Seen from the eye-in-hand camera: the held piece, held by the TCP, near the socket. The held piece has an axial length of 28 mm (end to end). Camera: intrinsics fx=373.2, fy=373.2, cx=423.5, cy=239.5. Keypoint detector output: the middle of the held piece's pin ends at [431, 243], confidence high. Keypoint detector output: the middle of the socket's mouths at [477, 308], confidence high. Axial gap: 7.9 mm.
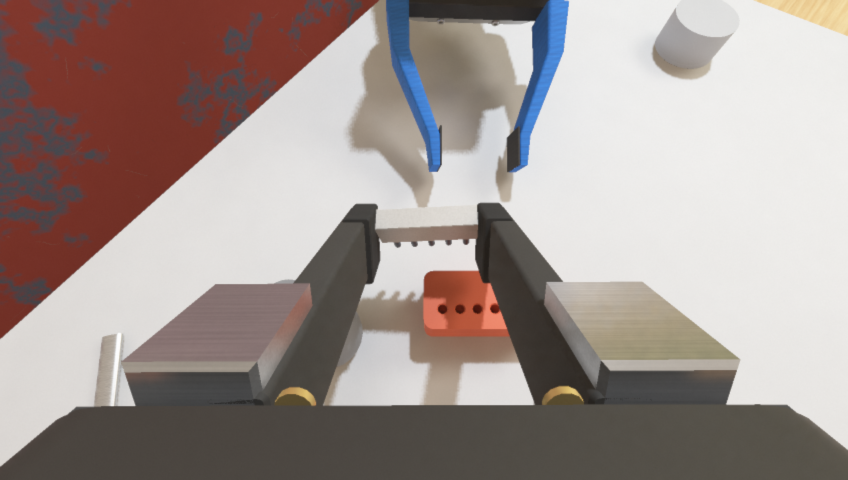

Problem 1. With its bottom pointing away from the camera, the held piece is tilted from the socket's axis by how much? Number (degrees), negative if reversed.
1.3
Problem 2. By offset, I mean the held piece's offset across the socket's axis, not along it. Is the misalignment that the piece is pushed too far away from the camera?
Yes
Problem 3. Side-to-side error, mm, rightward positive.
-27.0 mm
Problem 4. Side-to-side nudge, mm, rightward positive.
27.0 mm
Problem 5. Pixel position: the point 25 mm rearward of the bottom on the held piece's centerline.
[426, 220]
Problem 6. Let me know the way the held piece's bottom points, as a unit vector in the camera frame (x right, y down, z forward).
[0.10, 0.38, 0.92]
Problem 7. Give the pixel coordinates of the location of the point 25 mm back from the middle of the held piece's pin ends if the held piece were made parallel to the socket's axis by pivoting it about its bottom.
[432, 220]
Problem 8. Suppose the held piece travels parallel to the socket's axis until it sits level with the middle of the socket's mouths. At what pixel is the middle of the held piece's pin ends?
[431, 249]
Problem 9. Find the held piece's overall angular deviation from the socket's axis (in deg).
5.3 degrees
